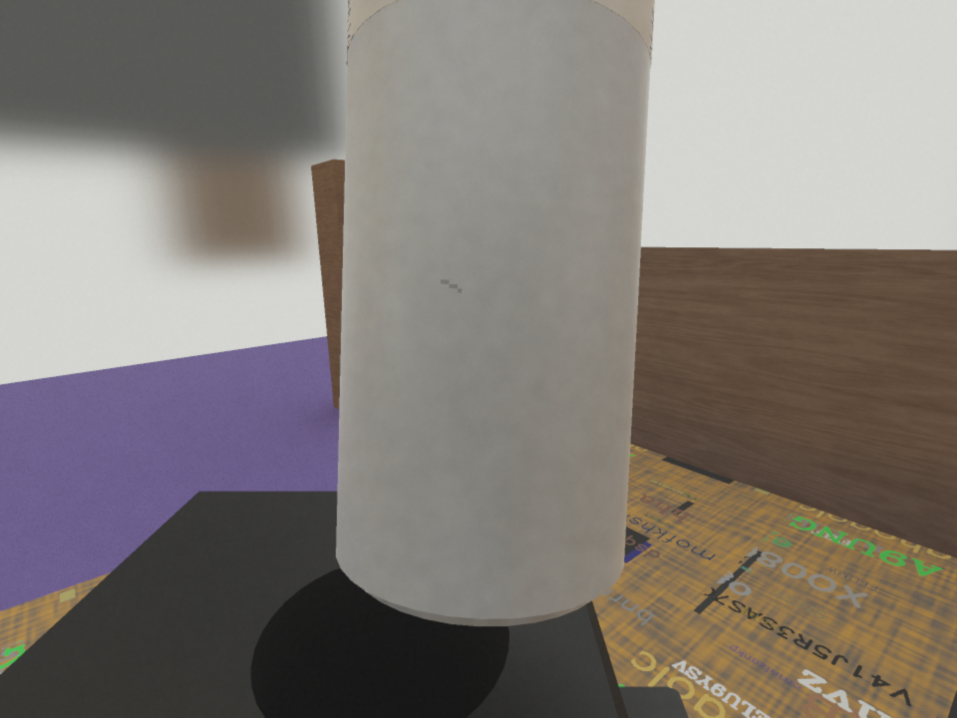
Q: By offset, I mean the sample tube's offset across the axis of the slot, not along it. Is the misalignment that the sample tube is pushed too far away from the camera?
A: No
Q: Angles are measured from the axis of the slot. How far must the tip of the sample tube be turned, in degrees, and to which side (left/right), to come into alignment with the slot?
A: 3 degrees, right
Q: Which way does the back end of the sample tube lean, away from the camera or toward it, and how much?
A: Away from the camera, 11 degrees.
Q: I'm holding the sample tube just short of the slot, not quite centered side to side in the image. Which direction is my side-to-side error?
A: Rightward.
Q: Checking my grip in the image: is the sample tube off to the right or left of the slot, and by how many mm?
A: Right, 7.4 mm
